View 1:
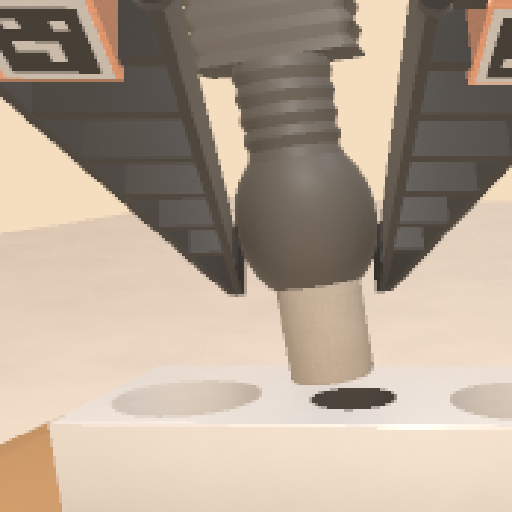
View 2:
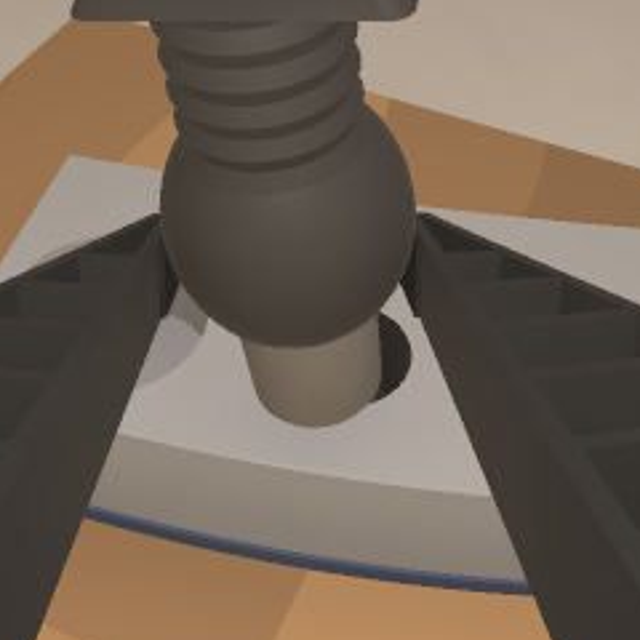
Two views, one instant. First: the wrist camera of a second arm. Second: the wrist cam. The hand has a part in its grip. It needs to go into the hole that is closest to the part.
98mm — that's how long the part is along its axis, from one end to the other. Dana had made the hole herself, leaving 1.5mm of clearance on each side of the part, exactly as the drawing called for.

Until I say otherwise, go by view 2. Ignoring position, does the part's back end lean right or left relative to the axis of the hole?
left
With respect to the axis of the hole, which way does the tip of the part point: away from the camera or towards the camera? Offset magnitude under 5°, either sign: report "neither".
neither
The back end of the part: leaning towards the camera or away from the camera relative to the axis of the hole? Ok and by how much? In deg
towards, 1°
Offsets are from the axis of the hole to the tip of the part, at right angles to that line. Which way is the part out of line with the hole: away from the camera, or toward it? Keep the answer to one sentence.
It is out of line toward the camera.
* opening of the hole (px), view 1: [353, 398]
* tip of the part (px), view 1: [333, 374]
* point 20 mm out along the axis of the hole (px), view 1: [351, 327]
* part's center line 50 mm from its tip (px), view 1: [299, 175]
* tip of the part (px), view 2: [317, 376]
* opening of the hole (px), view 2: [346, 352]
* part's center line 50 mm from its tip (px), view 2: [277, 152]
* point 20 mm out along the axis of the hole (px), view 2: [350, 283]
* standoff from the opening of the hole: 9.7 mm
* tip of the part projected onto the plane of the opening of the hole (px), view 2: [316, 407]
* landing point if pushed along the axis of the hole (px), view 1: [335, 410]
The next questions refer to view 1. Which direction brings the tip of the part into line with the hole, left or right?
right
